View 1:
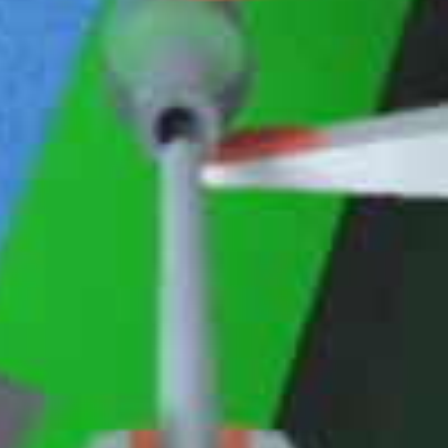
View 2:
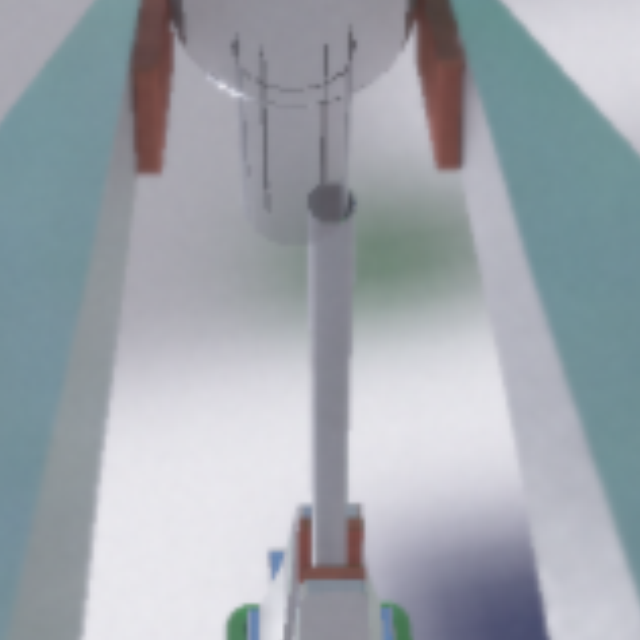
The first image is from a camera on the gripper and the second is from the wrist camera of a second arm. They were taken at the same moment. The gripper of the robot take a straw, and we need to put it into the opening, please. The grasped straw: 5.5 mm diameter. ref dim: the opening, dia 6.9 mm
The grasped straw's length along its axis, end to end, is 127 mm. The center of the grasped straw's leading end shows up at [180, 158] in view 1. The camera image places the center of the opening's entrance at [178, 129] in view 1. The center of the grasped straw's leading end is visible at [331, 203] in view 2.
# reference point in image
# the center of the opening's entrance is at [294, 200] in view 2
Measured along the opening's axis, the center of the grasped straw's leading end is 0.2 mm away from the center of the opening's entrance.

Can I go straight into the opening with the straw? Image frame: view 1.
No. Move the straw 0.42 cm toward the top of the picture. Then push it straight in.
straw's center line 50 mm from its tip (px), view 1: [183, 271]
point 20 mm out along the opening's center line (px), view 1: [179, 166]
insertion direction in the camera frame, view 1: [0.00, -0.35, 0.94]
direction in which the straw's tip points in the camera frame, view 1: [0.01, -0.36, 0.93]
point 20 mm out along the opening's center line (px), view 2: [295, 284]
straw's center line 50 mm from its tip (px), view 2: [329, 392]
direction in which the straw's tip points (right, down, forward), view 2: [-0.04, -0.65, -0.76]
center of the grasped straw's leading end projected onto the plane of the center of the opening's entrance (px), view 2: [331, 202]
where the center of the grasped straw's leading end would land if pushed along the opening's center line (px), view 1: [180, 158]
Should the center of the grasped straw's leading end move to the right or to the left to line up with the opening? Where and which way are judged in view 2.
left
